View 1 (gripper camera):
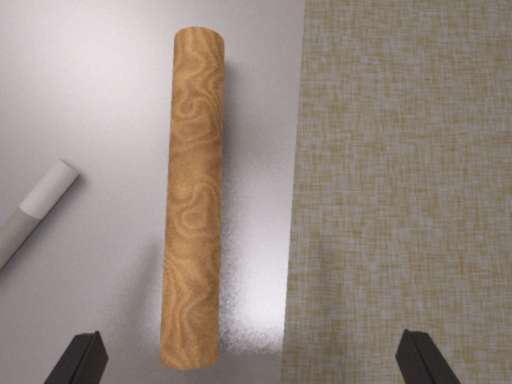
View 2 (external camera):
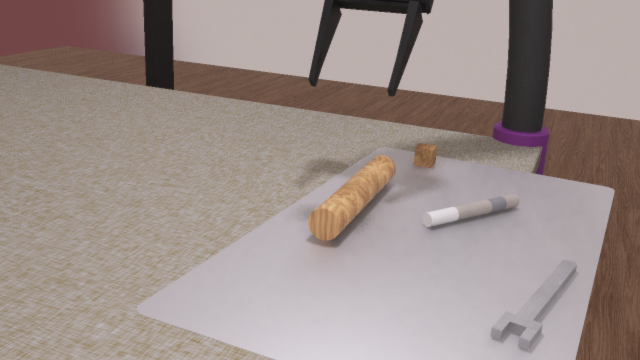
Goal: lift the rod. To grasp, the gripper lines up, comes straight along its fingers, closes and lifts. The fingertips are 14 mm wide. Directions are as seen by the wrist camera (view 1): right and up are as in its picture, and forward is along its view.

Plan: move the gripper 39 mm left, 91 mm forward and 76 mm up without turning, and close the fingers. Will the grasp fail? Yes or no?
Yes

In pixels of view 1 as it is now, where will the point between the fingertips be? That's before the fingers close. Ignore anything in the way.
[188, 145]

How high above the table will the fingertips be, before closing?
46 mm

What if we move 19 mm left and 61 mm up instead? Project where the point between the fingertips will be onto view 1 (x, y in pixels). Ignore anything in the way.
[194, 155]

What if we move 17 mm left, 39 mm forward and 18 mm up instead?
[214, 261]

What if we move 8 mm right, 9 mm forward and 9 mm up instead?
[274, 306]

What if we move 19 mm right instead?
[310, 343]
